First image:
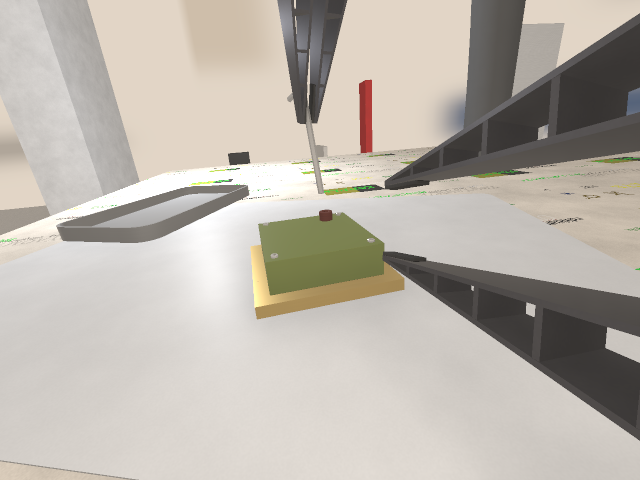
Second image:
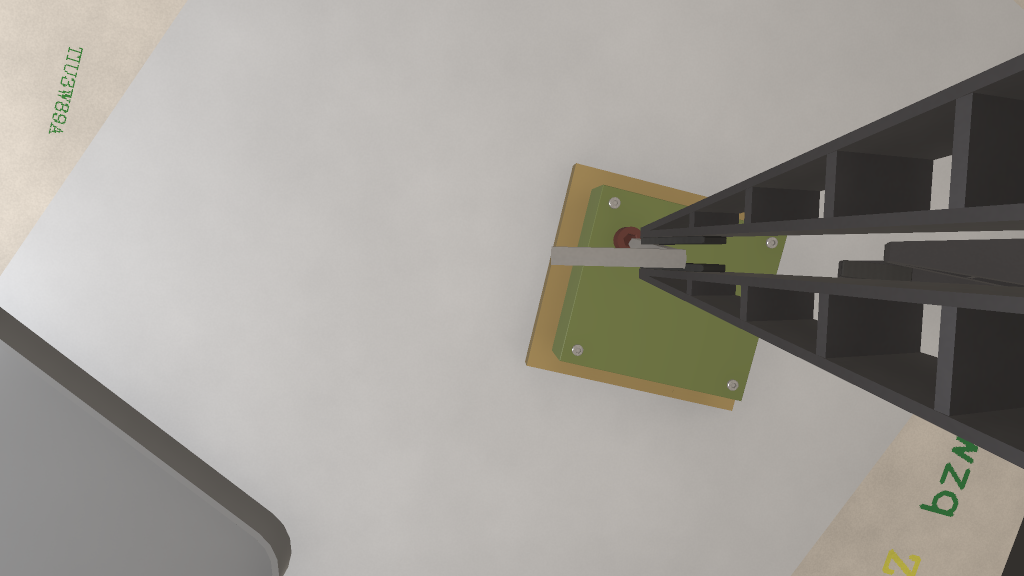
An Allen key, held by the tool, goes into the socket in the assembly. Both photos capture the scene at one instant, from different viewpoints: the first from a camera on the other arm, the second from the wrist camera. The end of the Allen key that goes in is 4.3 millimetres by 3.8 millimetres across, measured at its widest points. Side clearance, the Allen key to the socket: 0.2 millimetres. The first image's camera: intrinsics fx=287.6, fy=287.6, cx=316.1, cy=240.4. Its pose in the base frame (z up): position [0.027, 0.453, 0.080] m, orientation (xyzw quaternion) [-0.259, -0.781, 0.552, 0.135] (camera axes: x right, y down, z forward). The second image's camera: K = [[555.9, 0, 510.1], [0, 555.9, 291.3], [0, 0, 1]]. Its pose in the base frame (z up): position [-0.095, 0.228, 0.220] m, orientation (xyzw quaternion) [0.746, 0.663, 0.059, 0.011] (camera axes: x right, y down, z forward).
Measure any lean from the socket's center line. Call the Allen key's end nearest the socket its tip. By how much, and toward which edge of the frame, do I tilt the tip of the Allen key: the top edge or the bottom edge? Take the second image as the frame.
2.0° toward the bottom edge
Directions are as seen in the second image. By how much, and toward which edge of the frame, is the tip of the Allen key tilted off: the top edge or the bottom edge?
2.0° toward the top edge
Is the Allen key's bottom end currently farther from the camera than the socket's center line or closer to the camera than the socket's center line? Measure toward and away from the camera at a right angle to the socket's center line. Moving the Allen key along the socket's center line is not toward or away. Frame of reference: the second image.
Closer
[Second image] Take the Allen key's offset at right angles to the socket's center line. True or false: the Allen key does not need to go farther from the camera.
False
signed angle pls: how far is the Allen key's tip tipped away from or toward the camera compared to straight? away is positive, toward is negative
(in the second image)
+10.5°
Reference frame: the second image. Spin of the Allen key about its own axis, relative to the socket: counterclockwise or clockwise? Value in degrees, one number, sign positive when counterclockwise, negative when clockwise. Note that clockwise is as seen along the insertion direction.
12.5
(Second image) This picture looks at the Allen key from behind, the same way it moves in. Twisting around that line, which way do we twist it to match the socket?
Clockwise.
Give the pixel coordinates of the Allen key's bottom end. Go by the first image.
(321, 193)
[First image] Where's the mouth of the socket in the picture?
(325, 211)
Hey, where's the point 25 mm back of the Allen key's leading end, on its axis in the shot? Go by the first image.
(314, 158)
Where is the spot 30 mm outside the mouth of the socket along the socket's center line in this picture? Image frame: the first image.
(322, 169)
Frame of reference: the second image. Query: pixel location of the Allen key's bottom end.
(634, 243)
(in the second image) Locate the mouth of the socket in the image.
(630, 240)
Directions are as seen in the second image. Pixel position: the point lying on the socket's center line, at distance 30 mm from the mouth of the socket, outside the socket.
(659, 240)
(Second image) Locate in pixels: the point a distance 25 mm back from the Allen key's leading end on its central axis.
(644, 247)
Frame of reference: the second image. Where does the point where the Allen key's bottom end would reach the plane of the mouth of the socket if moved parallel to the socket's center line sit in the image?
(624, 243)
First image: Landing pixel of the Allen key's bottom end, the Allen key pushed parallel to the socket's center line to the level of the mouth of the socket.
(322, 210)
